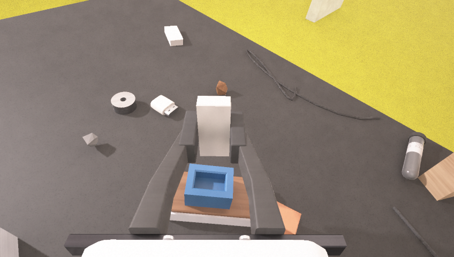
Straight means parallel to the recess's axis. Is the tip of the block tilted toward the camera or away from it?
toward
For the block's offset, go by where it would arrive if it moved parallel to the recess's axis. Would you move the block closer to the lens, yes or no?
Yes
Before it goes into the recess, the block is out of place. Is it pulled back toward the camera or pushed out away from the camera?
Pushed out
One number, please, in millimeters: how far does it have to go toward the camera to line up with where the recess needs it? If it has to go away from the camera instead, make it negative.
+10.0 mm
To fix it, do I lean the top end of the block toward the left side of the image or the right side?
Right side
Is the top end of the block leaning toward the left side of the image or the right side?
Left side
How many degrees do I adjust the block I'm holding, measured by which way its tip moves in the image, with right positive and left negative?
-5.9°
